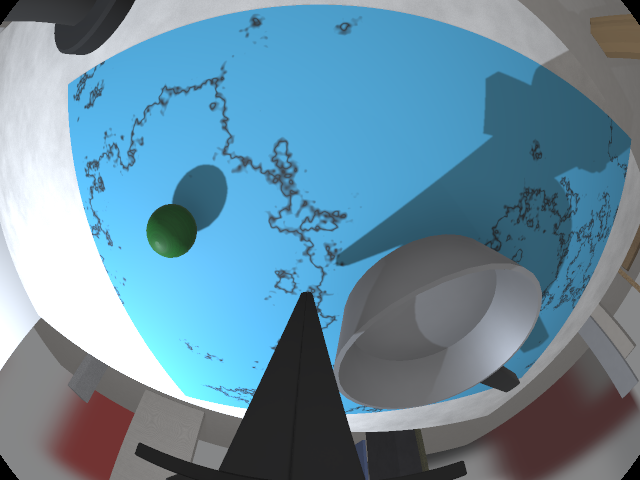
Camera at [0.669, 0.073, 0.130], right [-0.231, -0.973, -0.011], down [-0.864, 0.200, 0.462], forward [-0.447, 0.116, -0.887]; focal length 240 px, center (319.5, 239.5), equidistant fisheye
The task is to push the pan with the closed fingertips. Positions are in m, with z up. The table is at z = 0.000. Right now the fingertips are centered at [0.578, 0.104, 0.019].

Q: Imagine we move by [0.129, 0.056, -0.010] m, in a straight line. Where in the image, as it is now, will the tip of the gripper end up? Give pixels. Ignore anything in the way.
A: [156, 114]

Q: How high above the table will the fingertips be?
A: 0.009 m

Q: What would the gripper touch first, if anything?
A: Nothing
